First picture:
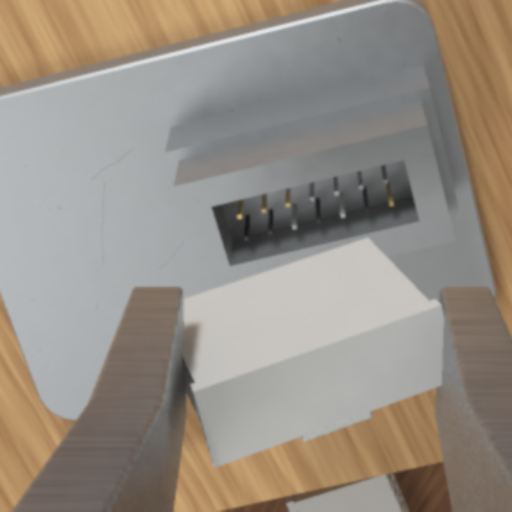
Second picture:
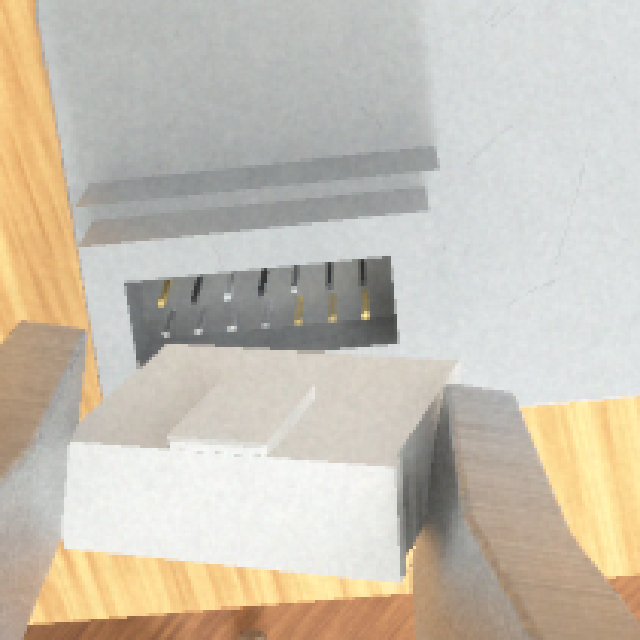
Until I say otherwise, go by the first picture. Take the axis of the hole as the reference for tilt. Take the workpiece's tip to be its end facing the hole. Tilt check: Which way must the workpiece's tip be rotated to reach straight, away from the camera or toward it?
The tip must be rotated 4° toward the camera.
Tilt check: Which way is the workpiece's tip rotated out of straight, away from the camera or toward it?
The tip is rotated 4° away from the camera.
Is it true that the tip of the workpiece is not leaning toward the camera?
Yes
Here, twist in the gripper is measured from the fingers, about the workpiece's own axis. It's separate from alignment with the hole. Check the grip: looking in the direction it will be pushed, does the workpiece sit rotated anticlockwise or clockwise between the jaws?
It sits rotated anticlockwise between the jaws.
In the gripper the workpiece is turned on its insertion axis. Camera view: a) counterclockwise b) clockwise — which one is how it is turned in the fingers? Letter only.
a
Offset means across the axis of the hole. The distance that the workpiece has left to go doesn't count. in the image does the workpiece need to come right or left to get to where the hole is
right
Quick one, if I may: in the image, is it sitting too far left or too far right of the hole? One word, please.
left
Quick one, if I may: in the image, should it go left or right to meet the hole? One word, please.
right
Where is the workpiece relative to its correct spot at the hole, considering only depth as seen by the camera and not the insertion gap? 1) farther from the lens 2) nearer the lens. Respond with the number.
1
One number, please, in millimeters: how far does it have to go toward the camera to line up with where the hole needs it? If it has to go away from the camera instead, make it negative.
+1.4 mm
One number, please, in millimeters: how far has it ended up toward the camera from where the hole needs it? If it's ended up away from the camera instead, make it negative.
-1.4 mm
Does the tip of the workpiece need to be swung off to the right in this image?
Yes.
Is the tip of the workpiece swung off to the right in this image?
No.
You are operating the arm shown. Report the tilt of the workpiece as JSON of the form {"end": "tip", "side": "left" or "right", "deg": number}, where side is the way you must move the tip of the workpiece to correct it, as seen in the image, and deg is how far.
{"end": "tip", "side": "right", "deg": 17}
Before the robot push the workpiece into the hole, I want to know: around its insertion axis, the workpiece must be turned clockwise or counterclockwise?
Counterclockwise
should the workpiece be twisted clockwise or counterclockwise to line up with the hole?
counterclockwise
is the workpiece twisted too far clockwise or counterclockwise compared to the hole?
clockwise
